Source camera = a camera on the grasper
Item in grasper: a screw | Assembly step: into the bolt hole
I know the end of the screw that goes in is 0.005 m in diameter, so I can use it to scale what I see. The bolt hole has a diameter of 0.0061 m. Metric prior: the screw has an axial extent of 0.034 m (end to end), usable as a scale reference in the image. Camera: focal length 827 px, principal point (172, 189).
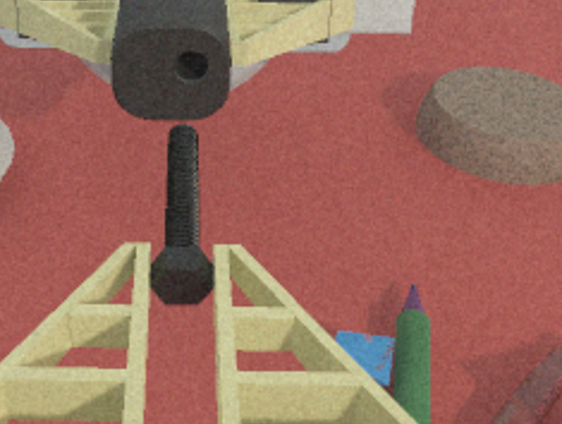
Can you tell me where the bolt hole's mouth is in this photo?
(191, 67)
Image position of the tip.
(183, 135)
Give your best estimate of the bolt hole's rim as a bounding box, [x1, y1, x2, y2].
[175, 52, 207, 81]
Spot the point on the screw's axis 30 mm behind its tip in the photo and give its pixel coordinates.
(181, 268)
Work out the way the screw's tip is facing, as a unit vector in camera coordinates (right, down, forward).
[0.02, -0.65, 0.76]
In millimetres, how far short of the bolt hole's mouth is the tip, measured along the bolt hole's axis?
26 mm
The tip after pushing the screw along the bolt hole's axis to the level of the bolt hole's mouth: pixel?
(183, 59)
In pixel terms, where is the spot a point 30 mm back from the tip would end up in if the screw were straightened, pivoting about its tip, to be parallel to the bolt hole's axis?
(182, 258)
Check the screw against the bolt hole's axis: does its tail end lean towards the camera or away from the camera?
away
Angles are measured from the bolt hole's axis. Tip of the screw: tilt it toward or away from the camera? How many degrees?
Away, 4°
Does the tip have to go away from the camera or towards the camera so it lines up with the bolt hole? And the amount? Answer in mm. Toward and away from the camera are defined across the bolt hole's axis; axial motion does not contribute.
away, 2 mm
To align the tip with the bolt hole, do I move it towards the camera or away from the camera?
away
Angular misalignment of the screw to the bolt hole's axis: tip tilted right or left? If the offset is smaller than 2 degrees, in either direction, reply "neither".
neither
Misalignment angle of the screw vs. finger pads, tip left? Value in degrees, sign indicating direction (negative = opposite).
0
